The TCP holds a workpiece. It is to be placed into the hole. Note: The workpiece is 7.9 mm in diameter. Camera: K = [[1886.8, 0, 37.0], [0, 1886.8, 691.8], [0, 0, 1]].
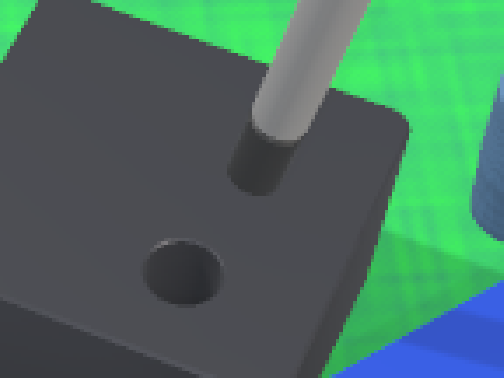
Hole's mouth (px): (184, 272)
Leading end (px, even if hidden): (253, 176)
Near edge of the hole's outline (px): (178, 303)
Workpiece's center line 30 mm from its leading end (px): (323, 25)
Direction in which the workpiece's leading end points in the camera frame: [-0.18, 0.37, 0.91]
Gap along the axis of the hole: 20.7 mm
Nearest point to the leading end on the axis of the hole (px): (199, 177)
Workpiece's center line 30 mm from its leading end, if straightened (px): (285, 12)
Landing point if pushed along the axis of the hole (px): (234, 271)
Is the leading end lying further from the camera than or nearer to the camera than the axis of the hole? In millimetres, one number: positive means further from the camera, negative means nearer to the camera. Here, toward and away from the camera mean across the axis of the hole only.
1.7
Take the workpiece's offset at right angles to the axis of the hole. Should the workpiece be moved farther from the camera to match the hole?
No
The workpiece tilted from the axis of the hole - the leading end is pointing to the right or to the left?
Left
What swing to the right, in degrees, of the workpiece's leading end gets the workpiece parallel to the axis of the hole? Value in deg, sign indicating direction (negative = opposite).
9
